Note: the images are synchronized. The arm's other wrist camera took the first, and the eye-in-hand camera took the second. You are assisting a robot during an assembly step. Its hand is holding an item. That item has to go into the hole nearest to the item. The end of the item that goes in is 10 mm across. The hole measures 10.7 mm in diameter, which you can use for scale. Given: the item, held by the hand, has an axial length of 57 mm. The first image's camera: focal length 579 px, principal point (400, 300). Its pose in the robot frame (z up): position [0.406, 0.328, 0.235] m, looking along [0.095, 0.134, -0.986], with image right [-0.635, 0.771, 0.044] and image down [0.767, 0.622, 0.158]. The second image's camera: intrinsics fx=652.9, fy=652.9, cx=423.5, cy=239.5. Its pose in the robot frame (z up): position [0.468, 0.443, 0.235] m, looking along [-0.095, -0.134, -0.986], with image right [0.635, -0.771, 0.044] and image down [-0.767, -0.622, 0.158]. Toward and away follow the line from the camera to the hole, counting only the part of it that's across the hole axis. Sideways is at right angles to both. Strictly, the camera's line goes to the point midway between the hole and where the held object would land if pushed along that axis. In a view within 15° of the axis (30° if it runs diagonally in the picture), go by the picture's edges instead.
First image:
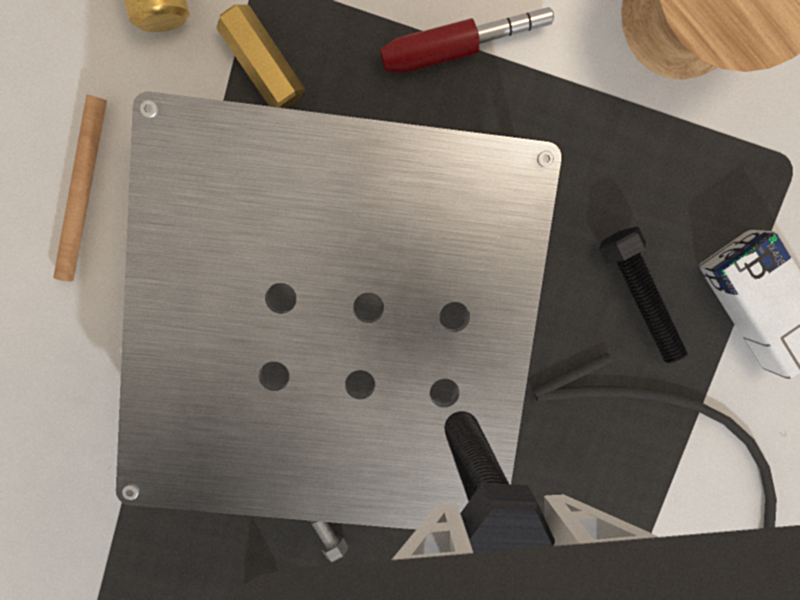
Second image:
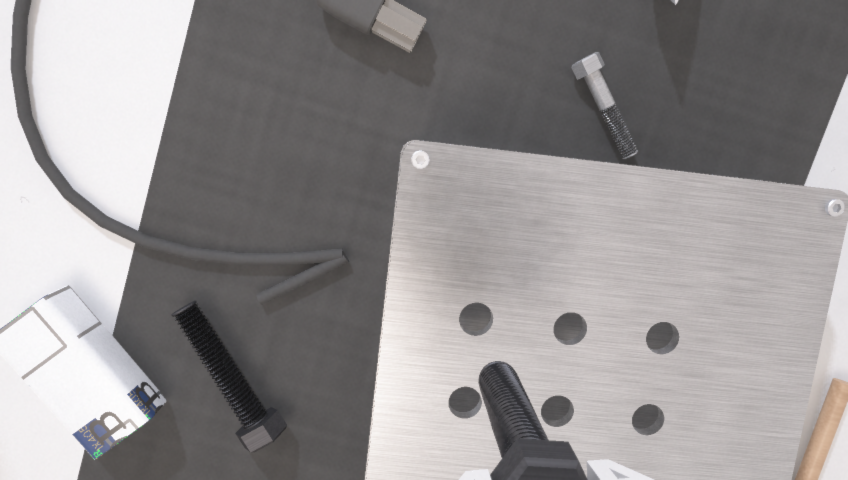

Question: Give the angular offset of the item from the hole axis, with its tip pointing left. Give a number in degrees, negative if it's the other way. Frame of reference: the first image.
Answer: 1
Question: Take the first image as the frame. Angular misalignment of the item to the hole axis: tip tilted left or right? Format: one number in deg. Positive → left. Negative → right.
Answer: 1
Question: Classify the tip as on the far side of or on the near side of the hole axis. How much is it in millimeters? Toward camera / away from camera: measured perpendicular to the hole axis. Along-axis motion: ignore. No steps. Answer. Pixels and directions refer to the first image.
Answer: 3.5 mm to the near side
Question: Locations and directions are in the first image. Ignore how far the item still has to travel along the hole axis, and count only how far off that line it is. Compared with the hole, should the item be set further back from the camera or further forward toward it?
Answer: Further back
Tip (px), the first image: (460, 426)
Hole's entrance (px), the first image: (444, 393)
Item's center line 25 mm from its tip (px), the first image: (477, 466)
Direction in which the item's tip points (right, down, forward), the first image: [-0.06, -0.16, 0.99]
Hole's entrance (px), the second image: (476, 319)
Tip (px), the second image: (497, 379)
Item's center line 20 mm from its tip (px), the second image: (510, 412)
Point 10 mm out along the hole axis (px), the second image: (480, 328)
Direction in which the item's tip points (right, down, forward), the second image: [-0.03, -0.15, 0.99]
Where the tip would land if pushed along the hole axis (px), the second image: (477, 330)
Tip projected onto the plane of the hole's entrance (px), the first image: (443, 383)
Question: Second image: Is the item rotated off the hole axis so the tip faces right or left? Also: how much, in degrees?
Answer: 1° right
